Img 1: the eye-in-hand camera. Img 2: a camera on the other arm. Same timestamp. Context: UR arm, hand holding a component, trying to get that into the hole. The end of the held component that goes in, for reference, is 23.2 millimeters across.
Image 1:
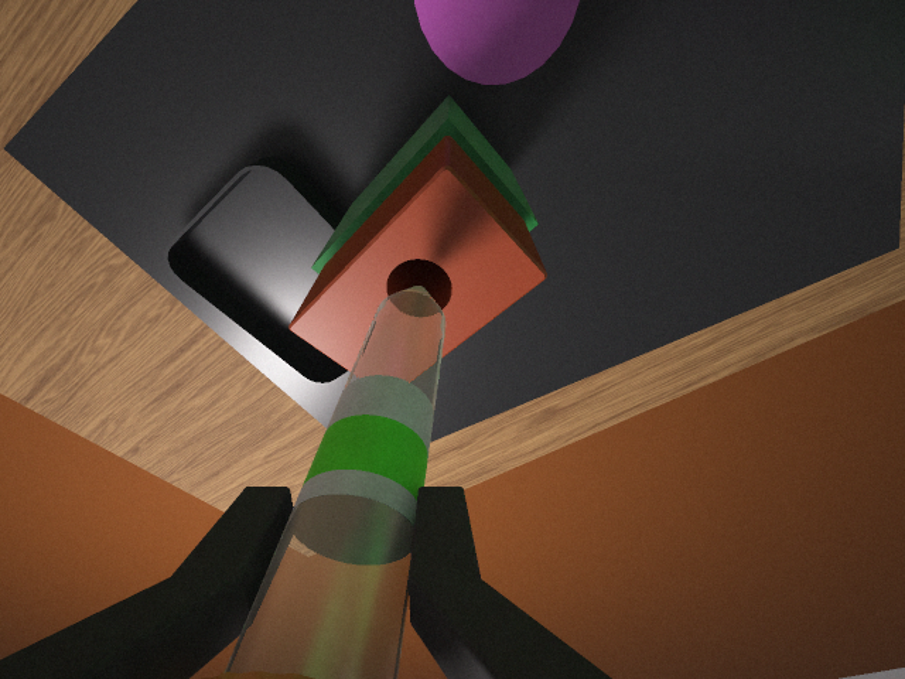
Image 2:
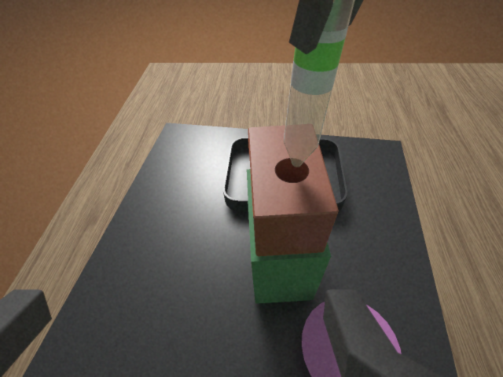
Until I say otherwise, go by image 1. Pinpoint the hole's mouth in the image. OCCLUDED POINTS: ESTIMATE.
[419, 289]
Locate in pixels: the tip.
[418, 292]
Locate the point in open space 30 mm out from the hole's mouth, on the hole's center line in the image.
[413, 333]
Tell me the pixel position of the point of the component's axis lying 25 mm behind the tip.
[408, 329]
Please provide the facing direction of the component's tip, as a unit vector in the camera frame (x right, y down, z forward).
[0.06, -0.57, 0.82]
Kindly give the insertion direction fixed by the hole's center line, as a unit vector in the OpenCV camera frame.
[0.00, -0.58, 0.81]
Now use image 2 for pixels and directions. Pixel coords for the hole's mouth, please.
[291, 170]
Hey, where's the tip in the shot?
[296, 164]
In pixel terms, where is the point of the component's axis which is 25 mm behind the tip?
[301, 136]
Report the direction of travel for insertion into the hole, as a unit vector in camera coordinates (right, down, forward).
[0.04, 0.63, 0.78]
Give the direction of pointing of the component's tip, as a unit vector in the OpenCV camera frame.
[-0.01, 0.66, 0.75]
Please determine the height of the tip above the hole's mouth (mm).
9.2
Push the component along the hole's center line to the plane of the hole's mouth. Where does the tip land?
[295, 172]
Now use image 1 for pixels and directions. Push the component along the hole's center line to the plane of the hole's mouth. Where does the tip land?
[420, 281]
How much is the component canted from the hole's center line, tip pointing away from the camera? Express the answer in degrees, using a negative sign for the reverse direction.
0
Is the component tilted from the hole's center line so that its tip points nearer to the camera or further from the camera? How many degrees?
0 deg
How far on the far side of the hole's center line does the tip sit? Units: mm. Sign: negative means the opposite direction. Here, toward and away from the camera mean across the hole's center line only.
-3.8
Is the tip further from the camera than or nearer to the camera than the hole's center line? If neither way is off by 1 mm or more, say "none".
Nearer
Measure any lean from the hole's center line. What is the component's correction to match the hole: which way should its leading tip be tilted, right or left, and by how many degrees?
Left, 4 degrees
